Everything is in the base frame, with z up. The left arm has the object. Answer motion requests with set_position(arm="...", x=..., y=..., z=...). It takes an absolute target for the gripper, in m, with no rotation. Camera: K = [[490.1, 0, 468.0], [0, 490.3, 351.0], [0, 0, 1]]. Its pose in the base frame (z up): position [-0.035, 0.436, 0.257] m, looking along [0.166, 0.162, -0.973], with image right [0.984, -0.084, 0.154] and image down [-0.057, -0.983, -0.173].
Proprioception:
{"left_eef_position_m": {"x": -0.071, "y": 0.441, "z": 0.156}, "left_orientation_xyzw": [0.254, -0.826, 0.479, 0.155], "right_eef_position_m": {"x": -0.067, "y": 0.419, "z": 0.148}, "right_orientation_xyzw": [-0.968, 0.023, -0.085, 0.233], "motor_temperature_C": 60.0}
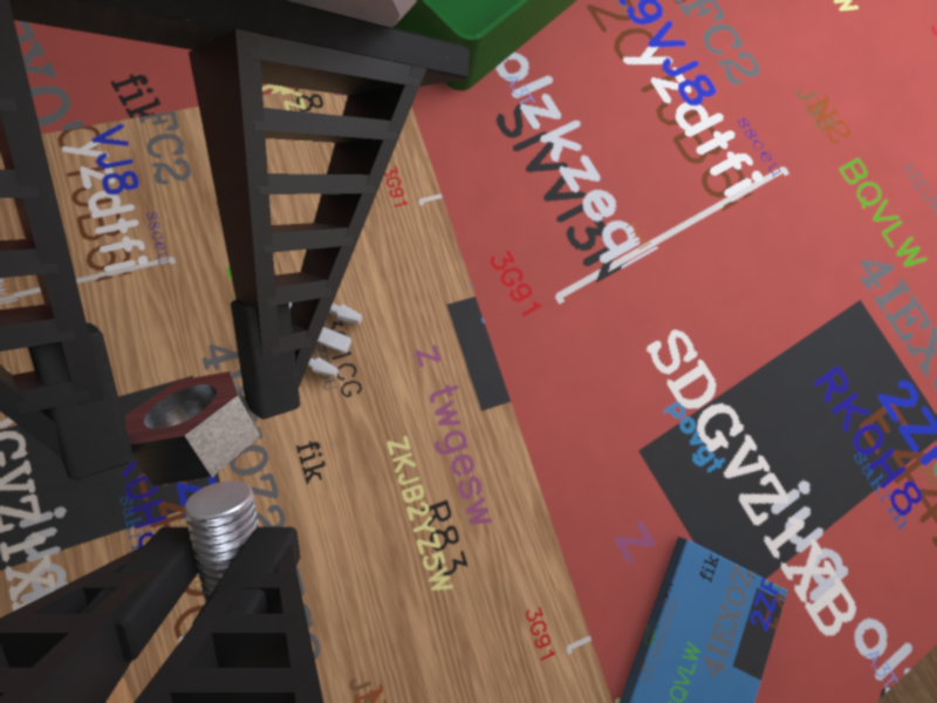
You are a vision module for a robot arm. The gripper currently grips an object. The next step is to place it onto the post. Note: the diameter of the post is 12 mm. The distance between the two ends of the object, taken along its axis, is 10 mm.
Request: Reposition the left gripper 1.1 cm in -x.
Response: set_position(arm="left", x=-0.082, y=0.441, z=0.156)
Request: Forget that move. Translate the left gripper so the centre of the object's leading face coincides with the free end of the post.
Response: set_position(arm="left", x=-0.068, y=0.431, z=0.158)
